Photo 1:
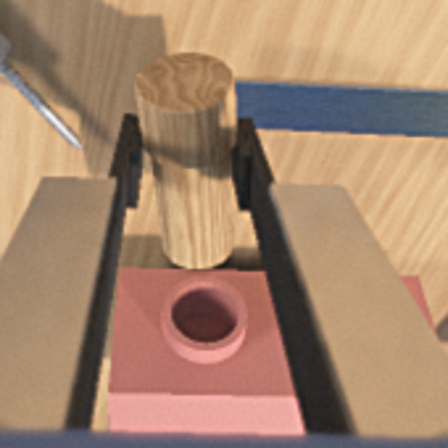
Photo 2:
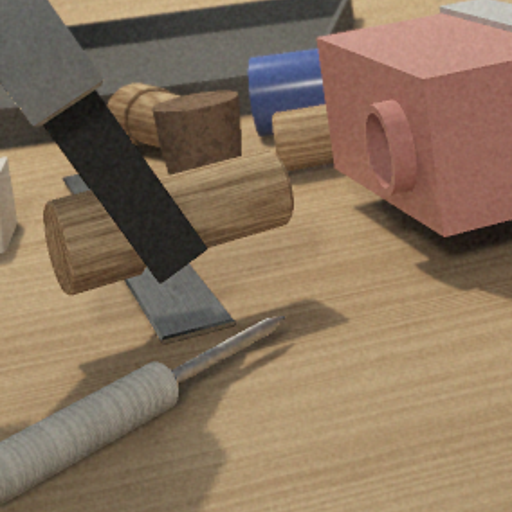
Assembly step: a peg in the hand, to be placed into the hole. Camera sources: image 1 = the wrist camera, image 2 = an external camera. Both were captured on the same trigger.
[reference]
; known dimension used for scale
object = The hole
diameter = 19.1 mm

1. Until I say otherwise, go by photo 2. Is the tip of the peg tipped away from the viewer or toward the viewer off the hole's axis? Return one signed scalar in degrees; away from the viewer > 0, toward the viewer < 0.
6
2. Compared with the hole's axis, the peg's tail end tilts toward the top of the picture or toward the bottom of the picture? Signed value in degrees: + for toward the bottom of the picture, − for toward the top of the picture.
3
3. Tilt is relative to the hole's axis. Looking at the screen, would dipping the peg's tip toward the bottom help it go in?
Yes
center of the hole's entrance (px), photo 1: [204, 311]
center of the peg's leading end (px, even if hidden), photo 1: [198, 242]
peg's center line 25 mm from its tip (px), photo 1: [192, 172]
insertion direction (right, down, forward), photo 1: [-0.05, 0.82, 0.57]
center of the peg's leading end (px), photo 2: [280, 186]
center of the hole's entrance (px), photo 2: [378, 150]
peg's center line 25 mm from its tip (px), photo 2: [178, 214]
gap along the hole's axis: 26.3 mm
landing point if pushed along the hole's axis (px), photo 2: [383, 161]
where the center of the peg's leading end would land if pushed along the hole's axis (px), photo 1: [193, 304]
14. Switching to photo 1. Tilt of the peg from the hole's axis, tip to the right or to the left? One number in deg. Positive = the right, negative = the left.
6
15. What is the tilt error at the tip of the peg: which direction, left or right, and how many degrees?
Right, 6°
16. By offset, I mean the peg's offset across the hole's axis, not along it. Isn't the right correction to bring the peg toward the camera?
Yes
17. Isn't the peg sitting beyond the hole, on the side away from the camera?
Yes
